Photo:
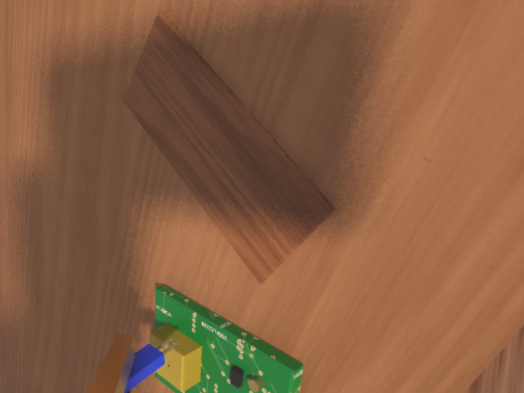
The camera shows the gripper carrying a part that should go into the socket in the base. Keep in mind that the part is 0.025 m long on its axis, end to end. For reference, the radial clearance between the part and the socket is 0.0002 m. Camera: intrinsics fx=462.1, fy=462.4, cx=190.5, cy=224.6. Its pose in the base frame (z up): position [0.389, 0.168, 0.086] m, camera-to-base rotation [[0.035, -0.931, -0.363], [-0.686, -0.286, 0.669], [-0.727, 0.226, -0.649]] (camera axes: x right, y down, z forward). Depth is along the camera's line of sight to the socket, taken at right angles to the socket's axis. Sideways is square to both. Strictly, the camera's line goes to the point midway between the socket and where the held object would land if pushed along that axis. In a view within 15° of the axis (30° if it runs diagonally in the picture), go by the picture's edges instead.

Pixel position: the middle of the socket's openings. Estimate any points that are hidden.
[164, 362]

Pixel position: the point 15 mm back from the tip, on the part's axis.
[133, 370]

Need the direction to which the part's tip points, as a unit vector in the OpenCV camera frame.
[0.69, -0.36, 0.63]

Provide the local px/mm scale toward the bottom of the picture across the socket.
3.5

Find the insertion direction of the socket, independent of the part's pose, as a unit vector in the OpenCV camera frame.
[0.73, -0.23, 0.65]

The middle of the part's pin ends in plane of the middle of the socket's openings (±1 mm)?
yes

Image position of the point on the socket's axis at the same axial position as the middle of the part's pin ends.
[164, 362]

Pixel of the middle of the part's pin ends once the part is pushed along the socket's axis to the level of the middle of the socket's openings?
[175, 340]

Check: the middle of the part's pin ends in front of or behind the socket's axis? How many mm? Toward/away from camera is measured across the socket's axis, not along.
in front, 10 mm

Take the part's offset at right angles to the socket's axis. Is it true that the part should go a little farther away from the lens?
Yes

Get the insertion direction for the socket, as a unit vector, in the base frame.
[0.00, 0.00, -1.00]

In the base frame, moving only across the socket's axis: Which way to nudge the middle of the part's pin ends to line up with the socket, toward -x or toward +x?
-x

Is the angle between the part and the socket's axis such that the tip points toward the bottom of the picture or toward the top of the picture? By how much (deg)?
up, 7 degrees

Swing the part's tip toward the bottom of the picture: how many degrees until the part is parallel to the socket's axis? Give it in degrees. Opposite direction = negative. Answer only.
7

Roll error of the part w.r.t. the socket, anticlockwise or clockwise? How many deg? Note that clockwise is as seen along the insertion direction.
Can't tell exactly from this view: probably between 23 degrees clockwise and 13 degrees anticlockwise. I'd look again from closer, or from another side.

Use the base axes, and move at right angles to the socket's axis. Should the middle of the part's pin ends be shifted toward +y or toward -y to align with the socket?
+y
